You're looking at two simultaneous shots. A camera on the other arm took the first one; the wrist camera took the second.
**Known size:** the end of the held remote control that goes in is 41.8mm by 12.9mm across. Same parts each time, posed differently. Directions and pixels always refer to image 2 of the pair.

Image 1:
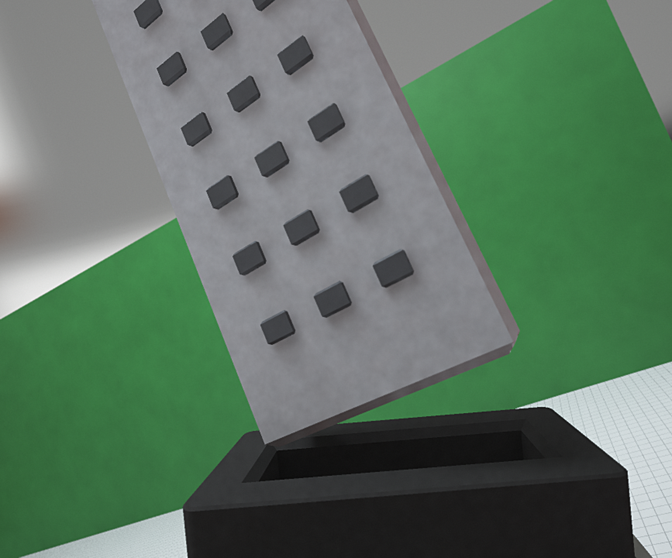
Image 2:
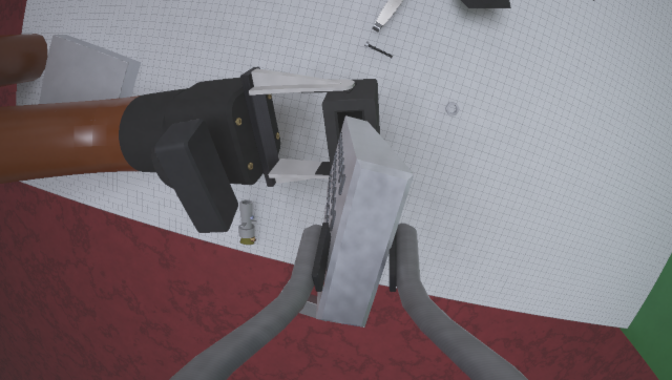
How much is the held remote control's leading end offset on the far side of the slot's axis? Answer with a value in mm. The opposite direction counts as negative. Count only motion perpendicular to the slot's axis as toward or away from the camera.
0.7

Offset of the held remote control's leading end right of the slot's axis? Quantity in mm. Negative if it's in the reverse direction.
-2.2

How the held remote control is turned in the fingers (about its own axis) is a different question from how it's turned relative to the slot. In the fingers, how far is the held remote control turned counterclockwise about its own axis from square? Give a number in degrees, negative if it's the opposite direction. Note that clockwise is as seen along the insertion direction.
-17.8

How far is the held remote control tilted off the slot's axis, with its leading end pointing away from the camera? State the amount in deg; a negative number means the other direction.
20.7

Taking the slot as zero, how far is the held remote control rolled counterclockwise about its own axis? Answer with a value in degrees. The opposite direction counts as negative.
-19.3

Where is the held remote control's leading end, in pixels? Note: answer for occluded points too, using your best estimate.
(346, 153)

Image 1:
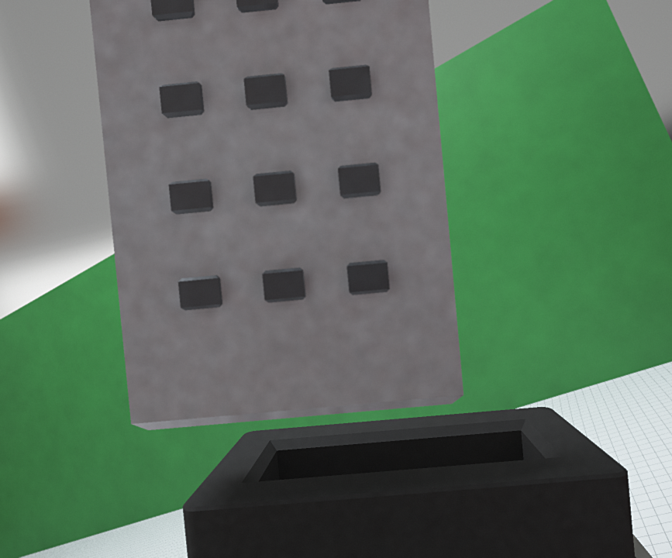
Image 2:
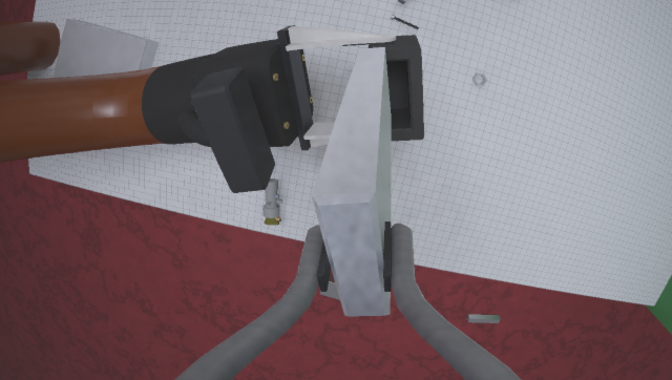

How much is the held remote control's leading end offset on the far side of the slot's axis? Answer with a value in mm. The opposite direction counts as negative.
-11.2

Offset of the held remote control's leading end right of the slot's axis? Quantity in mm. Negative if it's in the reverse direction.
-11.8

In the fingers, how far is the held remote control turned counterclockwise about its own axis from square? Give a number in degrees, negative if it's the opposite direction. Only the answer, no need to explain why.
2.7

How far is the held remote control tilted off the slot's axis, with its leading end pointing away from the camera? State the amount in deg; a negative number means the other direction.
0.0

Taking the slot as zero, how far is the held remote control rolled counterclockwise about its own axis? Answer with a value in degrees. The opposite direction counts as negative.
0.4

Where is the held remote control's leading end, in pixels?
(376, 84)

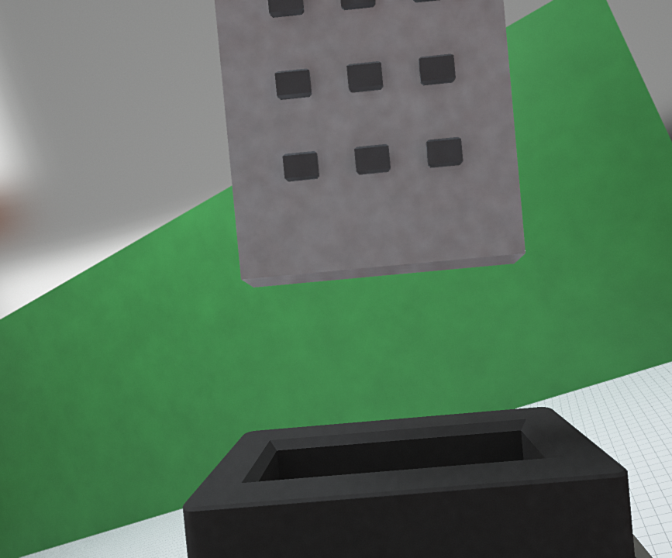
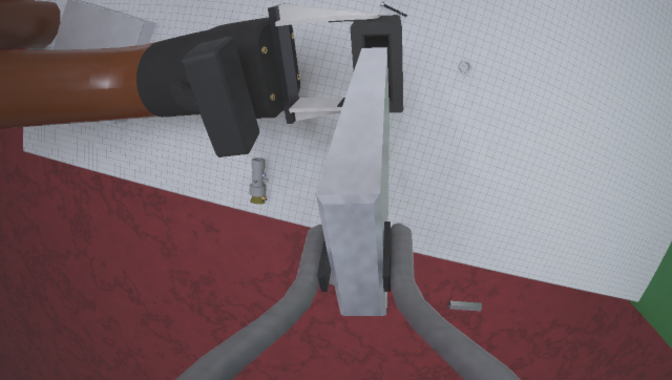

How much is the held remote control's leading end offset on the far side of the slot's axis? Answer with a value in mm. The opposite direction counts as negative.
0.0

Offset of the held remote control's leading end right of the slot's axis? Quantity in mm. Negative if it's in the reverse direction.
0.0

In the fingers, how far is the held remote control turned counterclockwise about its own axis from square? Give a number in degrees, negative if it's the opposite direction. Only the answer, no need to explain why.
0.0

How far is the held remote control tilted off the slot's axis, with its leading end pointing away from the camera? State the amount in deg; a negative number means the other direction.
0.0

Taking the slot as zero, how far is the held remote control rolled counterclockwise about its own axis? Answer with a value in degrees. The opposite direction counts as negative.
0.0

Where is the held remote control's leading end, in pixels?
(376, 84)

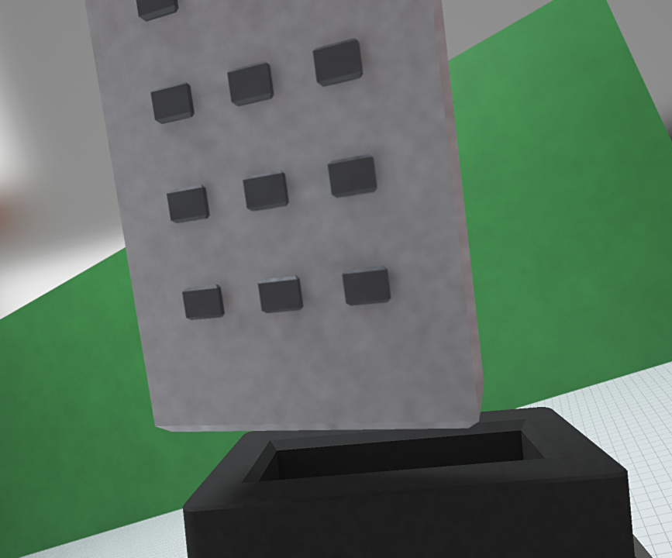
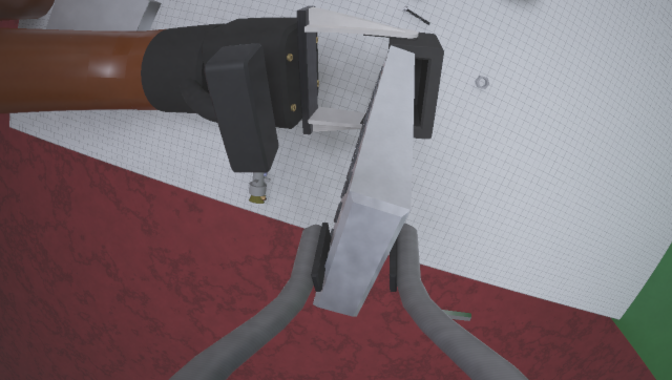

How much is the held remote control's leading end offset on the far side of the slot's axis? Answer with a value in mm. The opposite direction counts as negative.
-11.5

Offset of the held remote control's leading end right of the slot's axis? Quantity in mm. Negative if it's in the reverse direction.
-12.0

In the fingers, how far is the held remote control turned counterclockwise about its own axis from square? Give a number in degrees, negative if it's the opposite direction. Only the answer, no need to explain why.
-20.4

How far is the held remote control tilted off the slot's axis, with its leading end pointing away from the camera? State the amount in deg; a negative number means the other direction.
2.4

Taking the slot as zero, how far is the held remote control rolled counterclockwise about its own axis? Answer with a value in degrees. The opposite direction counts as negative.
-14.7

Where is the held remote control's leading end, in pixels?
(389, 83)

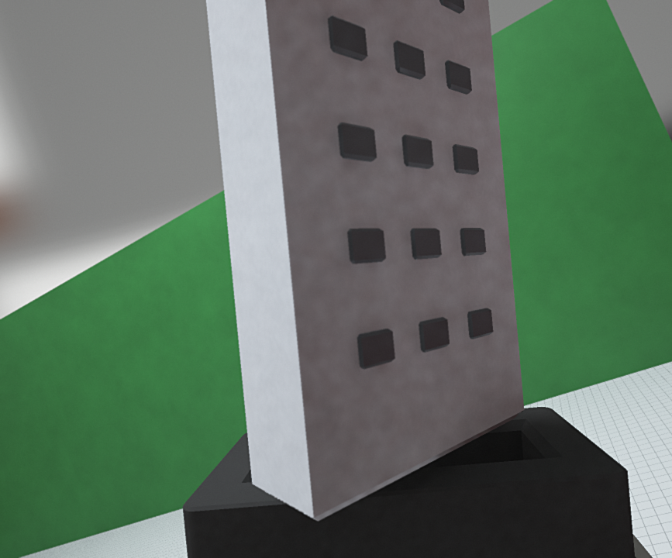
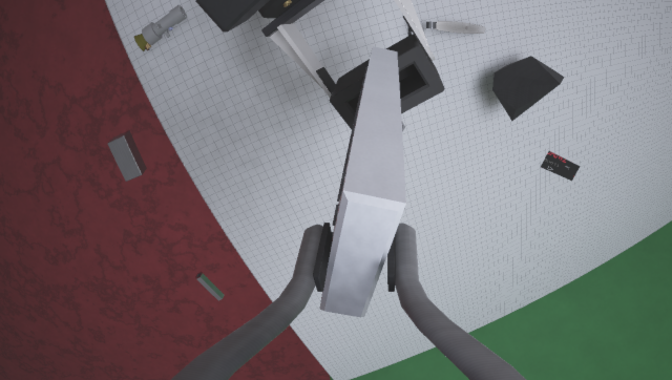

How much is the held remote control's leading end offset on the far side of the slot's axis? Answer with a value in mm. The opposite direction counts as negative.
-6.2

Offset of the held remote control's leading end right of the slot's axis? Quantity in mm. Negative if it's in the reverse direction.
-6.2

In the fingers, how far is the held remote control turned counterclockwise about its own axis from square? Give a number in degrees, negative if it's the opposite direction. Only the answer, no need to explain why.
-15.8

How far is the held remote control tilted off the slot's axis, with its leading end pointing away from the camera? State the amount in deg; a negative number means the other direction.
0.0

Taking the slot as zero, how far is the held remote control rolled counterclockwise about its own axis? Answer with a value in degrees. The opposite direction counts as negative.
43.8

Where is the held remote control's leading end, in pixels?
(375, 84)

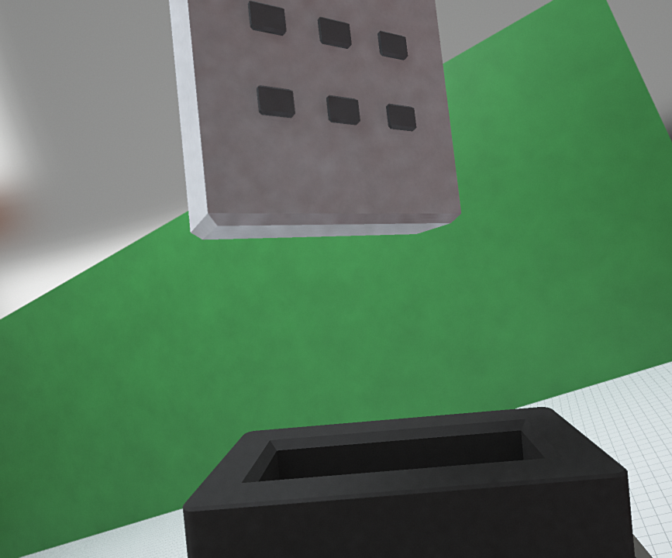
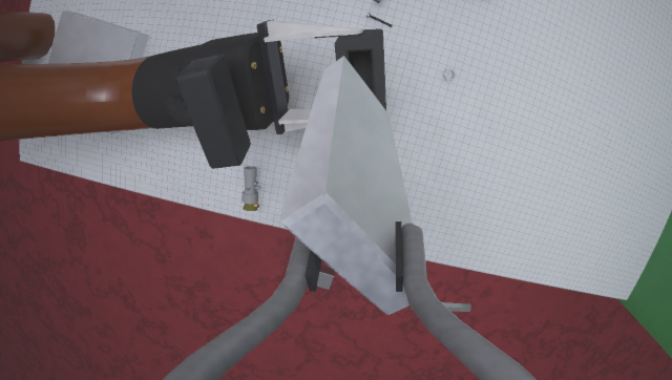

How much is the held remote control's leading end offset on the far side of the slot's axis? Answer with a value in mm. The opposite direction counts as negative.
-6.7

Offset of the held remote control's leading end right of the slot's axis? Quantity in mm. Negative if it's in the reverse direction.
-1.7

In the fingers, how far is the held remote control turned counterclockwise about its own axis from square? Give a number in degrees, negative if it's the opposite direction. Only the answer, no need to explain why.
31.9

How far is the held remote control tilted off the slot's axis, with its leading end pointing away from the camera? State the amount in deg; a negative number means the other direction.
2.1

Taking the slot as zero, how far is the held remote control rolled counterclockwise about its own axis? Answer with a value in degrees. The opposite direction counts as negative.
31.8

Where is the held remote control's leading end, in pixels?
(357, 91)
